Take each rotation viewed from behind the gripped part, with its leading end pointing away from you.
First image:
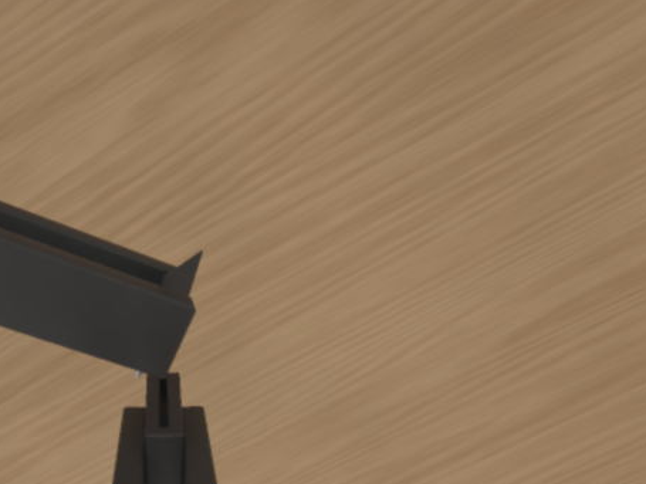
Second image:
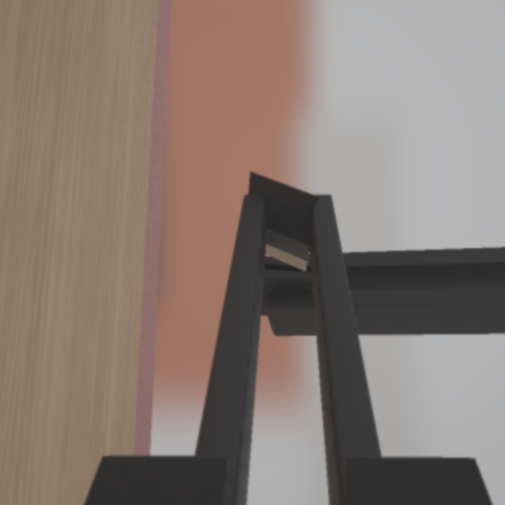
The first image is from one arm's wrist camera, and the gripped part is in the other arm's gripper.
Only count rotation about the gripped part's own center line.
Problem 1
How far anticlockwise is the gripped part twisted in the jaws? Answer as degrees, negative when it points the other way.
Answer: -28
